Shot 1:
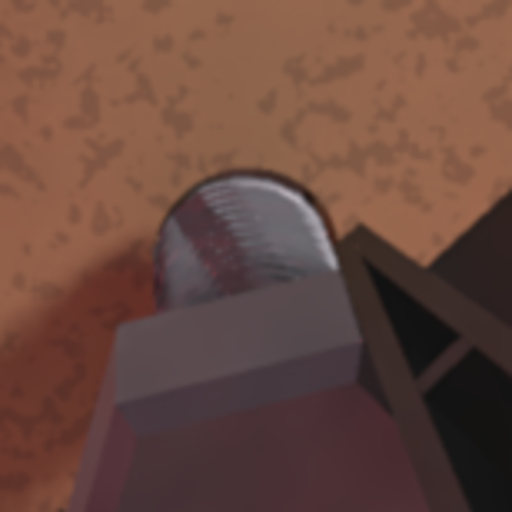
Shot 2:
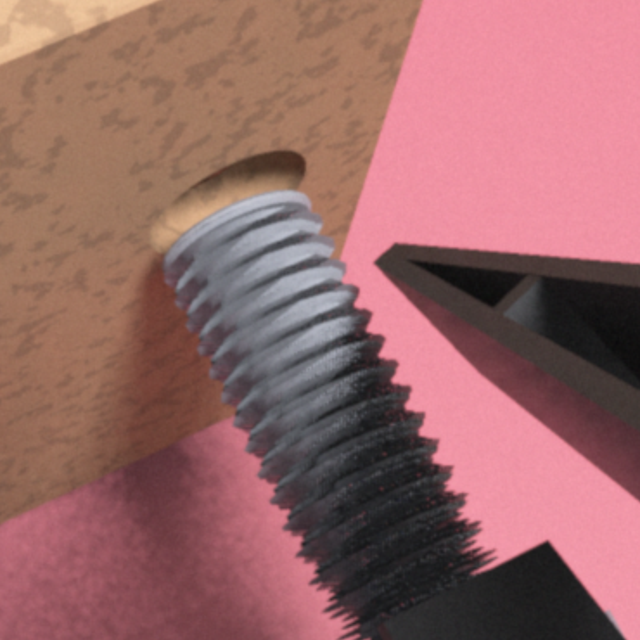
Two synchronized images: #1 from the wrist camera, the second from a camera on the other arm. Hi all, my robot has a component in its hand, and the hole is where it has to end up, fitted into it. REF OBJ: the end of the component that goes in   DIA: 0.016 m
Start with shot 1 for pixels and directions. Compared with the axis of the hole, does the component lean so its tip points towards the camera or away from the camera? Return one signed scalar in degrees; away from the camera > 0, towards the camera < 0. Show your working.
If it were straight, the component would be seen about 20° from end-on
It's seen about 18° from end-on
Its rear end leans 20 - 18 = 2° towards the camera, so its tip points away from the camera
Answer: +2

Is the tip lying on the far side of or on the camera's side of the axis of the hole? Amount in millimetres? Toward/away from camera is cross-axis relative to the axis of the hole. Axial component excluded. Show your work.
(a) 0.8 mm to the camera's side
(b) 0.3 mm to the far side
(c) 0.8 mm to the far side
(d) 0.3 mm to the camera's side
Shot 1: tip at x=242, y=262, hole at x=246, y=258
Shot 2: tip at x=234, y=232, hole at x=228, y=204
Let g be the gap along the axis, d the offset away from shot 1's camera, and s the offset to the right in shot 1
s ≈ -0.4 mm
In shot 1 it looks 0.2 mm out along the axis: 0.33 g + 0.94 d = 0.2
In shot 2 it looks 2.6 mm out along the axis: 0.93 g + 0.25 d - 0.27 s = 2.6
Solving: g = 2.9 mm, d = -0.8 mm
Answer: a

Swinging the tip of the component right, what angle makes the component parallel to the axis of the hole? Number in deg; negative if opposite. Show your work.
Tip at x=242, y=262
30 mm back along its center line: x=263, y=394
If it were straight, that would be at x=285, y=397
The difference has a component of 20.1 px left
At about 13.94 px/mm, that's 20.1 / 13.94 = 1.4 mm
Its rear end leans asin(1.4 / 30) = 3° that way, so its tip points right
Answer: -3
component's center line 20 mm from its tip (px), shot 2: x=329, y=421
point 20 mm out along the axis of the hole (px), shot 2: x=331, y=383
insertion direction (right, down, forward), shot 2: [-0.42, -0.81, 0.41]
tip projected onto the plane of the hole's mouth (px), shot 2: x=220, y=207
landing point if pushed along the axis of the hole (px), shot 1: x=239, y=251
